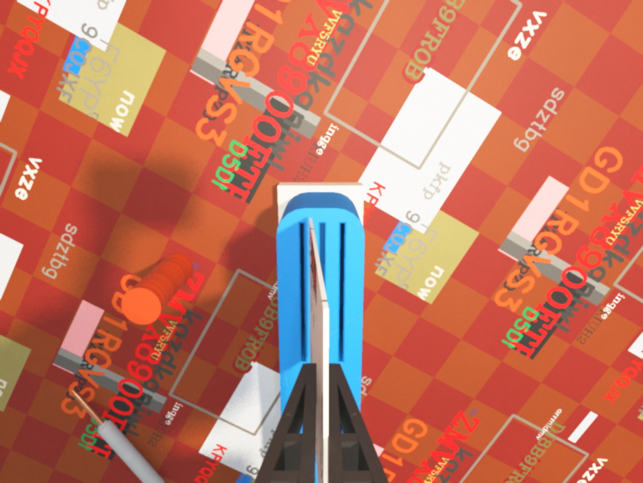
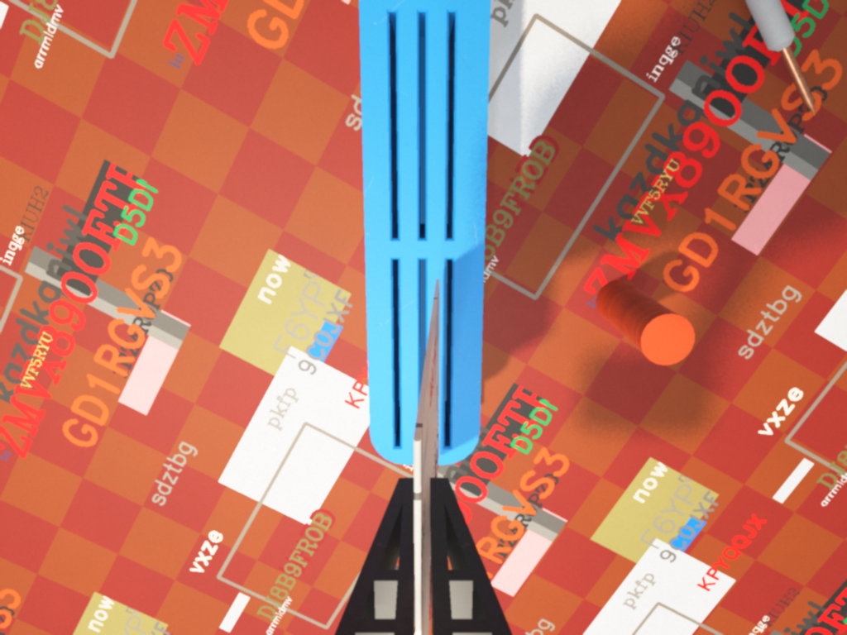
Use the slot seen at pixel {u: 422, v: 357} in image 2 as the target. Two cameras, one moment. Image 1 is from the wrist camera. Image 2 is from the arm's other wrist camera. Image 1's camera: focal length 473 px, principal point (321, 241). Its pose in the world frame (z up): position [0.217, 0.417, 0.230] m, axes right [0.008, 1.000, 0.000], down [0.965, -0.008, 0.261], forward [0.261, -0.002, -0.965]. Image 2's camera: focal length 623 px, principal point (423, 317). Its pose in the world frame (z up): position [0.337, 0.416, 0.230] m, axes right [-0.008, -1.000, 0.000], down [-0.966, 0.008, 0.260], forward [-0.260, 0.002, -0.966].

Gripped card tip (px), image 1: (310, 292)
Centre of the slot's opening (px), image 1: (322, 295)
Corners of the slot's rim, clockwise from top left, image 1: (319, 225), (324, 225), (324, 360), (320, 360)
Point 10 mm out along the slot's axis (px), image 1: (322, 306)
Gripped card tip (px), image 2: (437, 376)
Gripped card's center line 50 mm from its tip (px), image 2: (429, 475)
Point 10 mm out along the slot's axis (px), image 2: (422, 369)
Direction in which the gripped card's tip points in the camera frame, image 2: [0.05, -0.29, 0.95]
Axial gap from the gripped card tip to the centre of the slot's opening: 5 mm
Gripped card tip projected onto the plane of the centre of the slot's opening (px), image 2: (437, 369)
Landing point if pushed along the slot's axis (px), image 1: (311, 287)
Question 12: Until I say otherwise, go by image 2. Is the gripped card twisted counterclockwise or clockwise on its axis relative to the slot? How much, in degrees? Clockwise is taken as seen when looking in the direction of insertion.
0°
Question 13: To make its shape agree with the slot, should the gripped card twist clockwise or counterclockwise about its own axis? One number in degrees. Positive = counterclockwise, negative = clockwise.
0
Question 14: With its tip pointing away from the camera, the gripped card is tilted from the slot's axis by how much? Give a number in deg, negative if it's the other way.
-2
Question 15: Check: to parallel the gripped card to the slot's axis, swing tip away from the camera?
Yes
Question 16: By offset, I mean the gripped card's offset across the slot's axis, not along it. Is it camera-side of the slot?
No.
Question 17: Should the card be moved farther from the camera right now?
No
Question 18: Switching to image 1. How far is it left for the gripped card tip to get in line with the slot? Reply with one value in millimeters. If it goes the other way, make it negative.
-4
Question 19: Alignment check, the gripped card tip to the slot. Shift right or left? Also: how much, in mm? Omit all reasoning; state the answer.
Right, 4 mm
